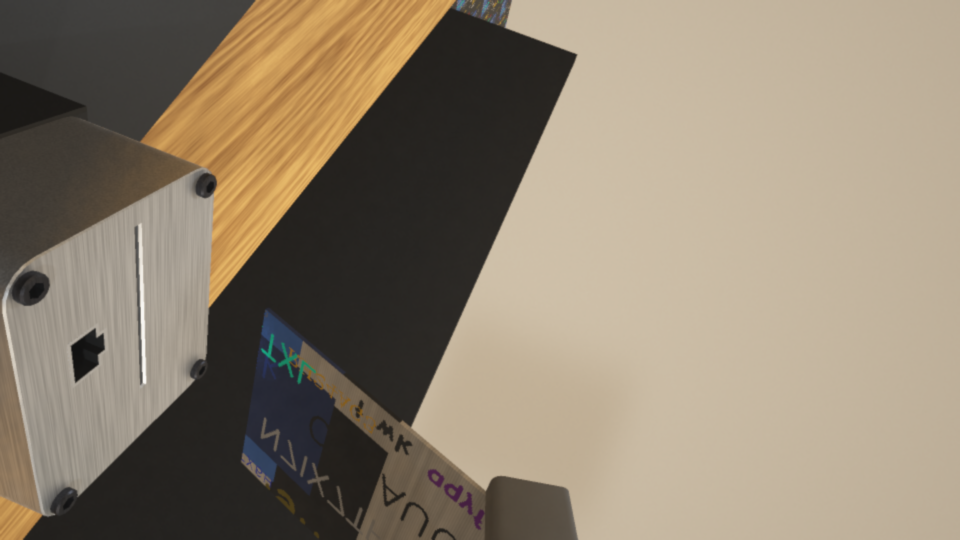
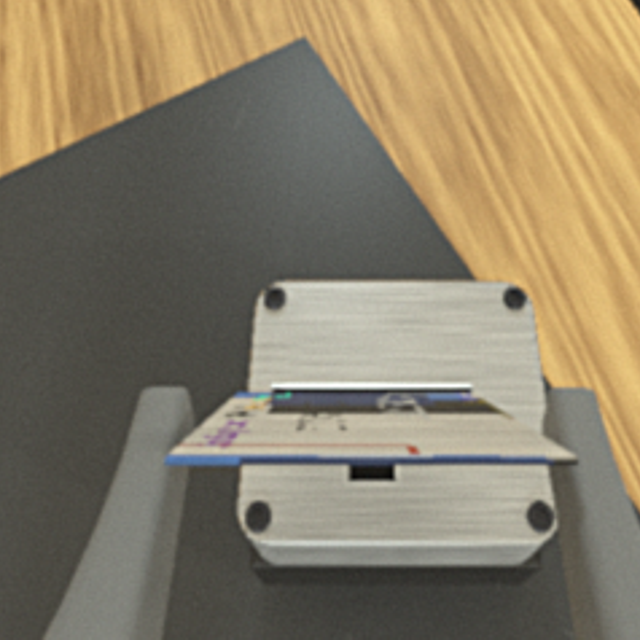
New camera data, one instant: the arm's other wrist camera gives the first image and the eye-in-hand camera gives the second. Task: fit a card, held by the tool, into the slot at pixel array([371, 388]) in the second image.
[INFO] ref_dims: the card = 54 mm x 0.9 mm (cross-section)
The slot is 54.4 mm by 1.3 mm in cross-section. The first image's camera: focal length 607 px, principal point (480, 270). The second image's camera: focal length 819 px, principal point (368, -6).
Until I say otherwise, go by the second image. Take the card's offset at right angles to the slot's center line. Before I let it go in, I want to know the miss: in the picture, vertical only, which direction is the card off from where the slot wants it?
Down

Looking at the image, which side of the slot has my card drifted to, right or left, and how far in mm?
Left, 3.5 mm

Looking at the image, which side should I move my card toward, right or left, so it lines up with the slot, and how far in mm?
Right, 3.5 mm

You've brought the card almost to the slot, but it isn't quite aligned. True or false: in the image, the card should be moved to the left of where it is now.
False

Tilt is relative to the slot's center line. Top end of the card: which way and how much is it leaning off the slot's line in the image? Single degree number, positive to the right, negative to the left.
2°

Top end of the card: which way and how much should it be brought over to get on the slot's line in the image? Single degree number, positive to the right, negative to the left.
-2°

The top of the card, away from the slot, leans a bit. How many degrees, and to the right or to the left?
2° to the right

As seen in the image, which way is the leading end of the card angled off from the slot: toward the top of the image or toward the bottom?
top

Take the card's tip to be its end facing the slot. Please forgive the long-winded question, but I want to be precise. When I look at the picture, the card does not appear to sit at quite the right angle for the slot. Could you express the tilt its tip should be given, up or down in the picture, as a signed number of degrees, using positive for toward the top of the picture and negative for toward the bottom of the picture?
-20°
